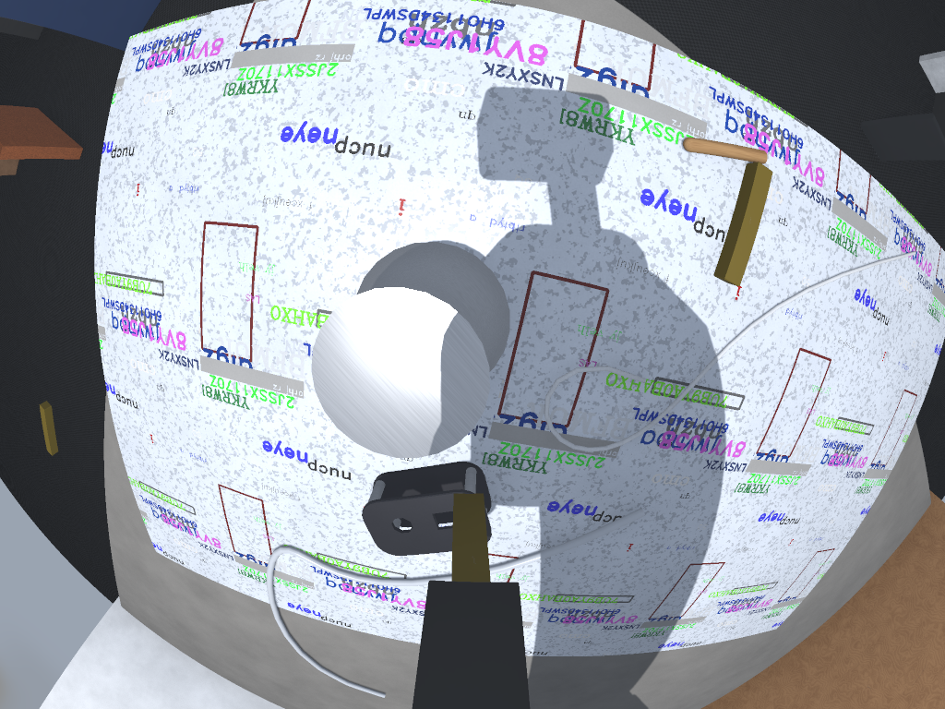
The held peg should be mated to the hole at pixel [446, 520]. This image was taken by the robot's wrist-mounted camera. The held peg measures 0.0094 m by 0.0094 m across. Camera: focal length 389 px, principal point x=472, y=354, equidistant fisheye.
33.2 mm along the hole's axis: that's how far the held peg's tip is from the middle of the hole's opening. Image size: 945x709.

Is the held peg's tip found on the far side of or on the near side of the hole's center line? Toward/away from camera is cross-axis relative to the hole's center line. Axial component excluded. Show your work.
Tip at x=468, y=504, hole at x=446, y=520
Gap along the axis ≈ 33.2 mm
Pushed straight in, it lands at x=471, y=450
Its miss has a component of 72.9 px to the near side
Scale that way ≈ 1.83 px/mm
Offset = 72.9 / 1.83 = 39.8 mm
Answer: near side
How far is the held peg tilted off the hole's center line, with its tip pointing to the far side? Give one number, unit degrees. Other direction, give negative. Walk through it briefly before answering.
If it were straight, the held peg would be seen about 41° from end-on
It's seen about 39° from end-on
Its rear end leans 41 - 39 = 2° to the near side, so its tip points to the far side
Answer: +2
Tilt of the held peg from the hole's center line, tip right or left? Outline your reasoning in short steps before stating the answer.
Tip at x=468, y=504
30 mm back along its center line: x=470, y=573
If it were straight, that would be at x=463, y=574
The difference has a component of 6.3 px right
At about 3.82 px/mm, that's 6.3 / 3.82 = 1.6 mm
Its rear end leans asin(1.6 / 30) = 3° that way, so its tip points left
Answer: left
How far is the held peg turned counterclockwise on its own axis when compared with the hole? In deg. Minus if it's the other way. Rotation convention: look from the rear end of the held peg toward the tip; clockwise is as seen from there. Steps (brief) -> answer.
Across its tip, its midline runs from x=455, y=504 to x=481, y=504
Matched to the hole, that would run from x=455, y=506 to x=481, y=501
So it's rolled about 14° clockwise
Answer: -14
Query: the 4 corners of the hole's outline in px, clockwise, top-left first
x=432, y=514, x=454, y=511, x=460, y=527, x=438, y=530
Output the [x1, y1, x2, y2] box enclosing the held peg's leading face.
[455, 493, 482, 514]
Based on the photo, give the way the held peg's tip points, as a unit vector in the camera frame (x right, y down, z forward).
[-0.02, -0.30, 0.95]
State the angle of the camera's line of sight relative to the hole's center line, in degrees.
43°
